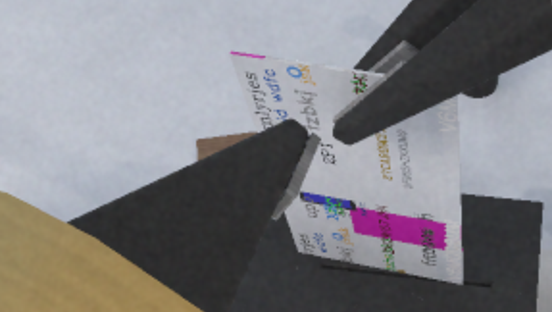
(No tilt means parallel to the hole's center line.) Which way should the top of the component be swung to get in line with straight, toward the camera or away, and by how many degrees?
Away from the camera, 5°

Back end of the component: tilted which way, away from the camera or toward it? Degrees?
Toward the camera, 5°

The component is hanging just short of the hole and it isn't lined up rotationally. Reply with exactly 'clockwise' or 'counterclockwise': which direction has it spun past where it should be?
clockwise

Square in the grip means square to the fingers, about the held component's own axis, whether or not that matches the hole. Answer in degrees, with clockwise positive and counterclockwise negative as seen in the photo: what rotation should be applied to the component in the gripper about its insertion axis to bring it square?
-13°

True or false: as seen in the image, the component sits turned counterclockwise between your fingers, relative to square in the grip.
False

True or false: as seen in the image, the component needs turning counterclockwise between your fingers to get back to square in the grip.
True

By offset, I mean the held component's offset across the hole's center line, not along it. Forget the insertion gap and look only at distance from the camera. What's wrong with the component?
Too far from the camera.

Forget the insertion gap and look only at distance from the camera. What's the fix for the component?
Move it toward the camera.

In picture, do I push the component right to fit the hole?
Yes

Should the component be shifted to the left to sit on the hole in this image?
No

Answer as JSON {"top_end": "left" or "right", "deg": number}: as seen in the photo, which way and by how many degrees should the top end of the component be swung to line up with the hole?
{"top_end": "right", "deg": 4}

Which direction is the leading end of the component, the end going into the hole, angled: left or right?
right

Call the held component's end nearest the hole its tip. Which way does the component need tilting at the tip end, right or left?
Left
